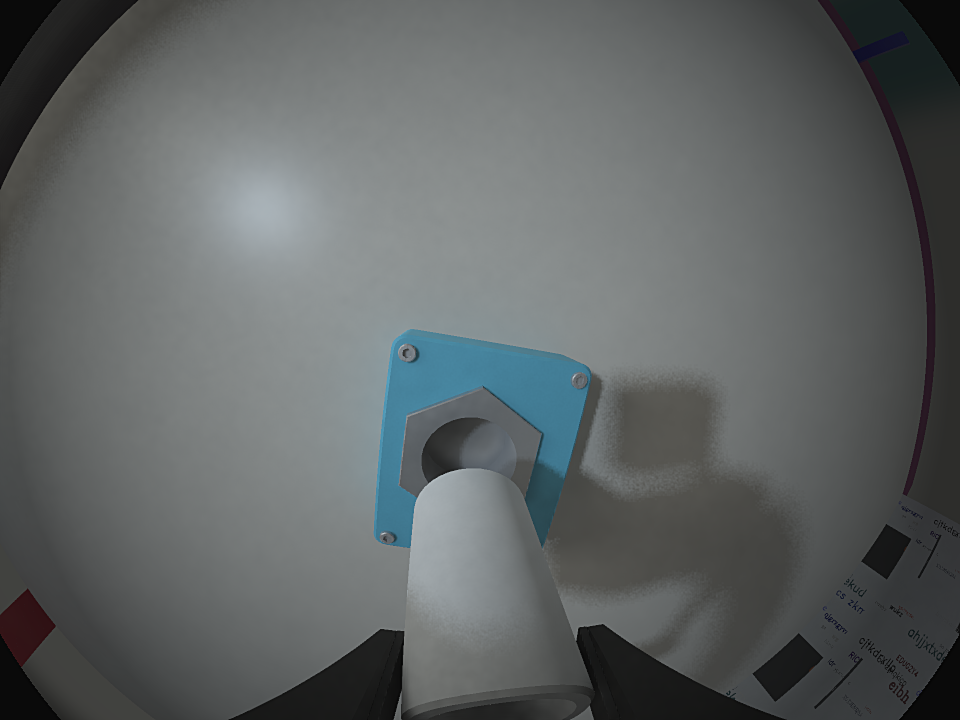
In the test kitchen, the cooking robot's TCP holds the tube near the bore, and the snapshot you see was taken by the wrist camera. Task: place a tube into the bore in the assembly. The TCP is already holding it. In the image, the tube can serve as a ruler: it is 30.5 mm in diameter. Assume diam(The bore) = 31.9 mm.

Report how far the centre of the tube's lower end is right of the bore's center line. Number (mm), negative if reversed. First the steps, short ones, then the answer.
Tip at (470, 514), bore at (469, 462)
Gap along the axis ≈ 24.4 mm
Pushed straight in, it lands at (464, 473)
Its miss has a component of 6.6 px left
Scale that way ≈ 2.99 px/mm
Offset = 6.6 / 2.99 = 2.2 mm
Answer: -2.2
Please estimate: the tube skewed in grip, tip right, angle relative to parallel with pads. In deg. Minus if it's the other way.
-6
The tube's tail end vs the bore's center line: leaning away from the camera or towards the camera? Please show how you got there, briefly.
Tip at (470, 514)
50 mm back along its center line: (494, 685)
If it were straight, that would be at (496, 676)
The difference has a component of 9.6 px away from the camera
At about 2.39 px/mm, that's 9.6 / 2.39 = 4.0 mm
Its tail end leans asin(4.0 / 50) = 5° that way, so its tip points towards the camera
Answer: away
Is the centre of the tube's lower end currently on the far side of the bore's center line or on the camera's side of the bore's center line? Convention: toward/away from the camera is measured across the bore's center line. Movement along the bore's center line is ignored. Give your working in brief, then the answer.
Tip at (470, 514), bore at (469, 462)
Gap along the axis ≈ 24.4 mm
Pushed straight in, it lands at (464, 473)
Its miss has a component of 10.2 px away from the camera
Scale that way ≈ 2.62 px/mm
Offset = 10.2 / 2.62 = 3.9 mm
Answer: far side
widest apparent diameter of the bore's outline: 95 px
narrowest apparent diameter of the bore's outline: 84 px
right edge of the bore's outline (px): (516, 454)
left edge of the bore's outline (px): (422, 468)
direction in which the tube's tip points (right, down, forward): [-0.10, -0.24, 0.96]
